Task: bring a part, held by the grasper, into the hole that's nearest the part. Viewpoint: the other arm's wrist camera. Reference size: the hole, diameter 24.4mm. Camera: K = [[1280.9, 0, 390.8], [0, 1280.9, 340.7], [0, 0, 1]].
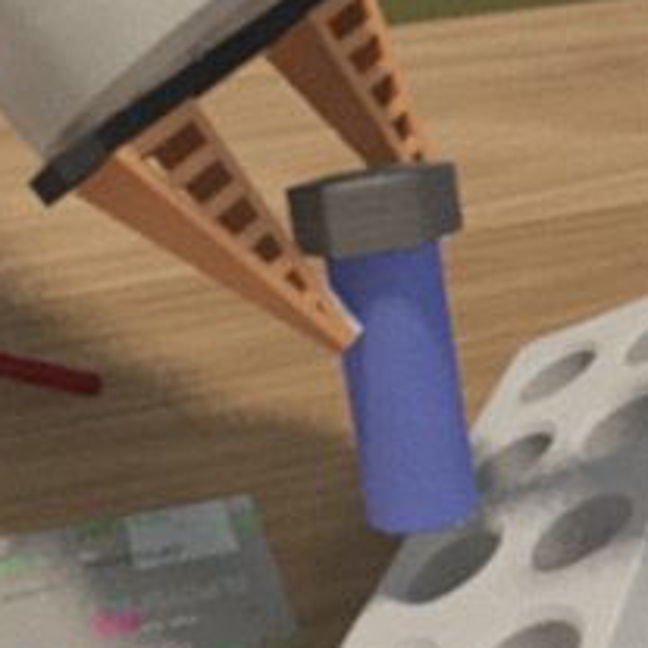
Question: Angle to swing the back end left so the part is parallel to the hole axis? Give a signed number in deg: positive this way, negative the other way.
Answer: +25

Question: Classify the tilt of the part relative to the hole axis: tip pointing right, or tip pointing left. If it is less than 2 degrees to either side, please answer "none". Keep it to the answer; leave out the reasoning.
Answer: Left

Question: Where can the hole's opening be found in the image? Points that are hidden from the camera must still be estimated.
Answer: (449,561)

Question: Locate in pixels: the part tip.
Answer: (424,514)

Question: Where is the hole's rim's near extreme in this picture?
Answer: (463,580)

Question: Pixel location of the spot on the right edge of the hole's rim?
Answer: (494,528)

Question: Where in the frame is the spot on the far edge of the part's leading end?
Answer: (413,499)

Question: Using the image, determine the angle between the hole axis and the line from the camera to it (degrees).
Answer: 66 degrees

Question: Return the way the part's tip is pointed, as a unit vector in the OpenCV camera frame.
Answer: [0.16, 0.96, 0.22]

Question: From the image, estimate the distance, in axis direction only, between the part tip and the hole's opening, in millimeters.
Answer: 13 mm

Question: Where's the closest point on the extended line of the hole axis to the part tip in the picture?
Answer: (416,516)

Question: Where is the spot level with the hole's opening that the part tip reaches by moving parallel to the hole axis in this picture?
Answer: (456,559)

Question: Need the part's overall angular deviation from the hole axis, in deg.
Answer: 25 degrees
